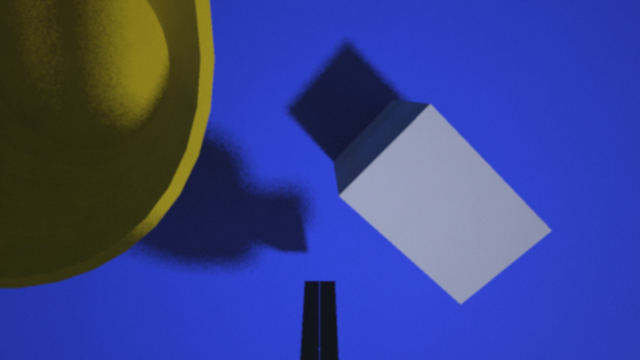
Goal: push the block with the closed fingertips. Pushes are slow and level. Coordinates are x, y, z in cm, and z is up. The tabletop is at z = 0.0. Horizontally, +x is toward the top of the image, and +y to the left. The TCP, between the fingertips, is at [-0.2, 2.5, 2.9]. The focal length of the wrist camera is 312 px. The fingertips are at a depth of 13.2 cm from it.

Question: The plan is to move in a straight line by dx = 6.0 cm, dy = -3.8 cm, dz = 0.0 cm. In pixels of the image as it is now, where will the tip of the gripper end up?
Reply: [422, 154]

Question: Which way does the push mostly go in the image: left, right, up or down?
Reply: up

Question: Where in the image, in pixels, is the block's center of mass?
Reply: [423, 190]

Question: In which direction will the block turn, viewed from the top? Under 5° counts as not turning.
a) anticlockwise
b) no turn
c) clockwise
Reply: c

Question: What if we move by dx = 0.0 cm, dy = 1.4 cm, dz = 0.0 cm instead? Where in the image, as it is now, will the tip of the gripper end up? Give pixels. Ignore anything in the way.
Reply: [287, 293]
